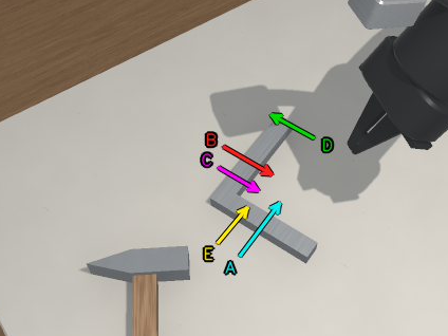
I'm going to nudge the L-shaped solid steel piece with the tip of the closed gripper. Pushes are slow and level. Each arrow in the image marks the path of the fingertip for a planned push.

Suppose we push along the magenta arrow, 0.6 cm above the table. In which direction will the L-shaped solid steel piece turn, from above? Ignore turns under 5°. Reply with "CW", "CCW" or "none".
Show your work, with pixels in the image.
The push goes from (219, 167) to (257, 190).
In the image, it goes mostly right.
The center of mass is at (260, 190).
The push's line passes through the center of mass.
Pushing right, through the center of mass, slides it with almost no turn.
Answer: none
